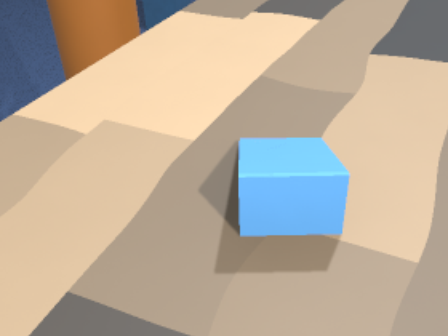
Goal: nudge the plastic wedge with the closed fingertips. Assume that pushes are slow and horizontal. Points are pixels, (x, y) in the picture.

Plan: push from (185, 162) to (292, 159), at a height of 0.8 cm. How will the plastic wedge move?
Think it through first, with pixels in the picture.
In the picture, it goes mostly right.
The center of mass is at (287, 177).
The push's line passes above the center of mass.
Pushing right, above the center of mass, turns it clockwise.
Answer: It slides, and turns clockwise by about 30° (seen from above).
